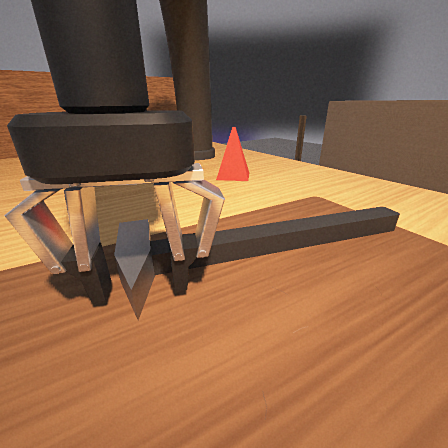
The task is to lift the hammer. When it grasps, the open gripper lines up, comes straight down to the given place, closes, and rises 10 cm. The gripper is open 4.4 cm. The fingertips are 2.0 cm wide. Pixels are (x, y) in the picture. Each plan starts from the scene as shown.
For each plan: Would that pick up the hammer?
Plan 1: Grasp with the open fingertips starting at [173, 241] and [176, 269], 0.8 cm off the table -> Yes.
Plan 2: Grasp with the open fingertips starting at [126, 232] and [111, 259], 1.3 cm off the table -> No.
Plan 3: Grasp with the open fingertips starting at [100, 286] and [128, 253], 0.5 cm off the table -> No.
